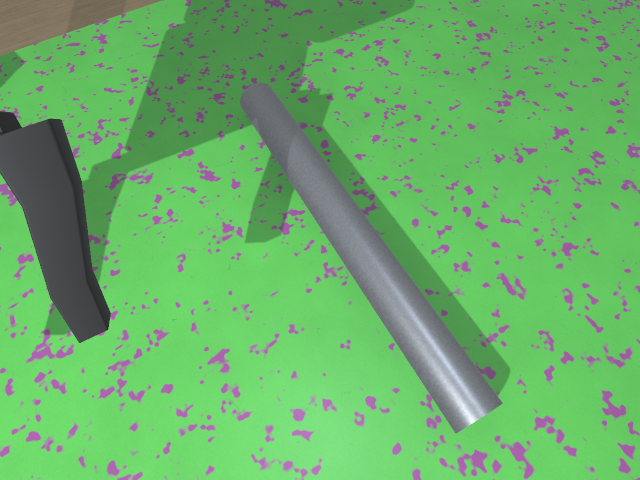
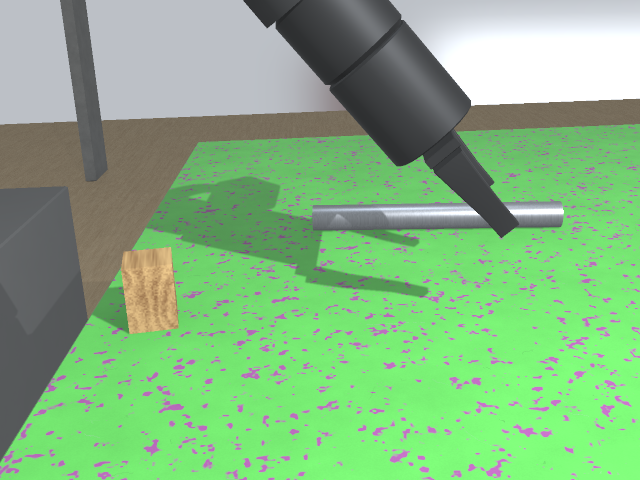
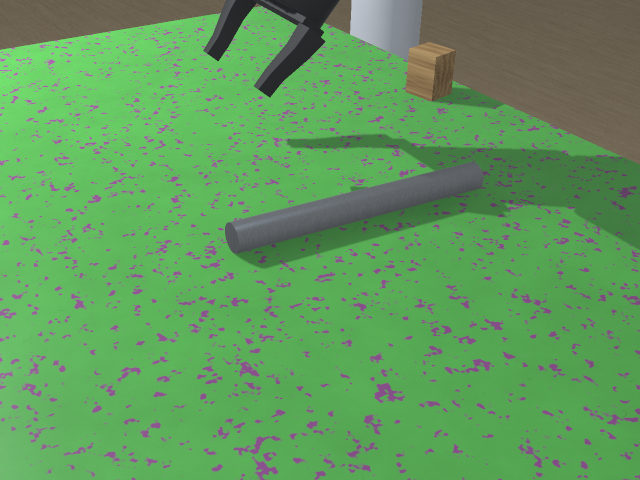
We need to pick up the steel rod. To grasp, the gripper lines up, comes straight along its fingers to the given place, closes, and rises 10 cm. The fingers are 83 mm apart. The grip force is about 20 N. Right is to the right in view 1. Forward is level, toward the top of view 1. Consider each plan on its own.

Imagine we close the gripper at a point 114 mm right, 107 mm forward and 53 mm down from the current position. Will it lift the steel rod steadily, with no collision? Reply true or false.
true

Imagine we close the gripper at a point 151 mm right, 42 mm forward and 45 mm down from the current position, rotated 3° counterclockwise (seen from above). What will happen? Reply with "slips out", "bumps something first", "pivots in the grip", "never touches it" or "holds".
slips out

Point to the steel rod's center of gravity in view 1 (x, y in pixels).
(343, 223)

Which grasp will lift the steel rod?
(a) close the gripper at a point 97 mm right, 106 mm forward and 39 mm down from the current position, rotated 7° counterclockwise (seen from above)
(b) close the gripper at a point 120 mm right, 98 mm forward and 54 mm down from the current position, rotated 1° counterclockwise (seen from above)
(b)

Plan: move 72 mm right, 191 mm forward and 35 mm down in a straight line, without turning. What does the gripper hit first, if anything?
Nothing
